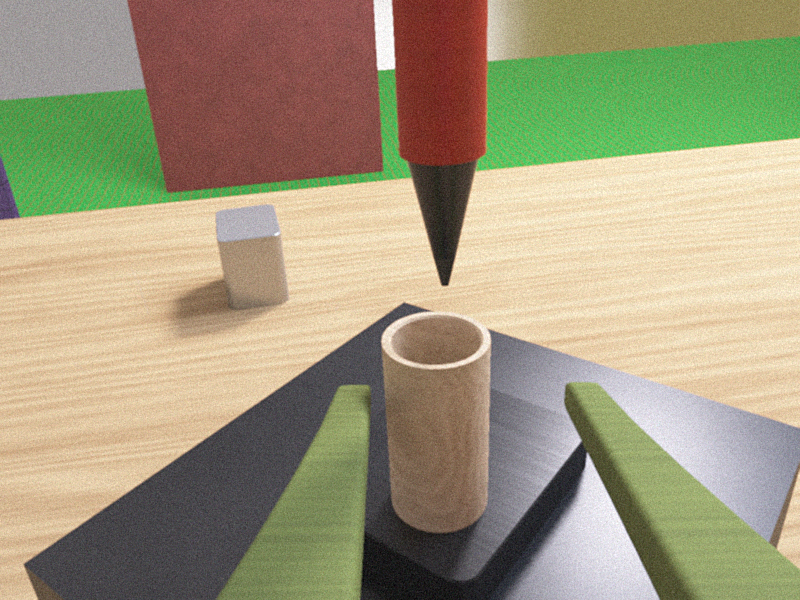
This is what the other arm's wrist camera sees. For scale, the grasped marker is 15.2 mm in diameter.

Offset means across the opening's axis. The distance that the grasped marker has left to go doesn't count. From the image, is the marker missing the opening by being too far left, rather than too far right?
No
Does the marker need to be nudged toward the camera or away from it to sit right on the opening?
Toward it
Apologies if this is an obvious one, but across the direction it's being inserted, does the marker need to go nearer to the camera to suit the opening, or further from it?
nearer
